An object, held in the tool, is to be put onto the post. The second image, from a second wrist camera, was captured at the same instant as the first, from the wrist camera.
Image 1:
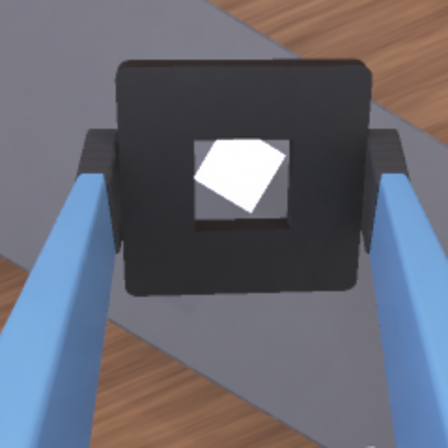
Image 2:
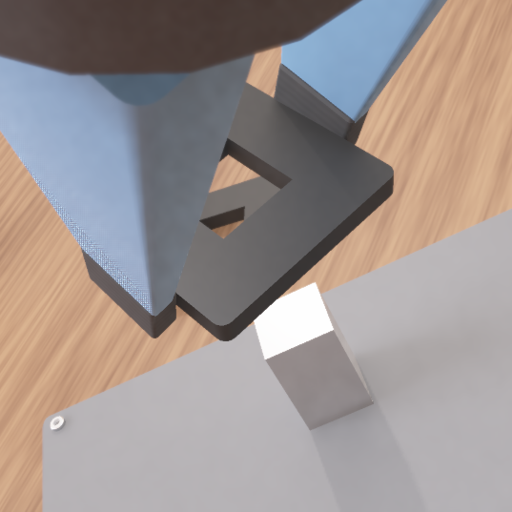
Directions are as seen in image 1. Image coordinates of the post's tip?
(239, 167)

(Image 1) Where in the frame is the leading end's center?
(241, 175)

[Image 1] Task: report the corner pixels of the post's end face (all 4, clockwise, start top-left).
(228, 121), (285, 155), (250, 212), (193, 178)

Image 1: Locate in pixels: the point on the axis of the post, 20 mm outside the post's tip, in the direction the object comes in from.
(239, 168)

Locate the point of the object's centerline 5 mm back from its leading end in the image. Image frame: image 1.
(243, 186)

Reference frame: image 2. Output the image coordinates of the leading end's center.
(227, 203)

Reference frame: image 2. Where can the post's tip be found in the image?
(290, 320)

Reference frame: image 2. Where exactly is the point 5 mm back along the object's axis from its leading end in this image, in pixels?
(224, 185)

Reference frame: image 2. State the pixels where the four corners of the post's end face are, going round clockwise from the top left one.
(251, 311), (315, 282), (333, 329), (265, 359)

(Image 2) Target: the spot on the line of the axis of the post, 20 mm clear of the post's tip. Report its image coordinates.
(252, 254)

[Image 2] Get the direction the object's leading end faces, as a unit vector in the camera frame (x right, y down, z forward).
[0.19, 0.61, 0.77]

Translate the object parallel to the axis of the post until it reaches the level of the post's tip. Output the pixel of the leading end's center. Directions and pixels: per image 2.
(295, 320)

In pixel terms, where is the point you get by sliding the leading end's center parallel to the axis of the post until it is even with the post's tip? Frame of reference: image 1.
(241, 171)

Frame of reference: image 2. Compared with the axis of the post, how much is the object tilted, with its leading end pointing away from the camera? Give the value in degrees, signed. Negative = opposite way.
17

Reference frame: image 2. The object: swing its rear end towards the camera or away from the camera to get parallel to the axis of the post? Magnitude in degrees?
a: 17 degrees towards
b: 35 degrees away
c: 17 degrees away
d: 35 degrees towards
c

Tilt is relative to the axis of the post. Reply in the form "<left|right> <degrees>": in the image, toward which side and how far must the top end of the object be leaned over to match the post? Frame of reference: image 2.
left 12

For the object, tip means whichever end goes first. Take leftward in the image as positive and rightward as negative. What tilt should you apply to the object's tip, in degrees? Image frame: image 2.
-12°

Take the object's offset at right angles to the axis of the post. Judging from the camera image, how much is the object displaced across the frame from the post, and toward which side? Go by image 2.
1 mm toward the right

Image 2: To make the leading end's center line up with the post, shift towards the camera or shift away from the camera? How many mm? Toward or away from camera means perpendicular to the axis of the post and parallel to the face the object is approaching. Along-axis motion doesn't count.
1 mm away

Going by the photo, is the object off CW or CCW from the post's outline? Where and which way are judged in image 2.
It's off 31° CCW.

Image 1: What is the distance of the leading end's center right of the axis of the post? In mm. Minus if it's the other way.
0

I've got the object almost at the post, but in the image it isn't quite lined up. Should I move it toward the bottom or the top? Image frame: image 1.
top
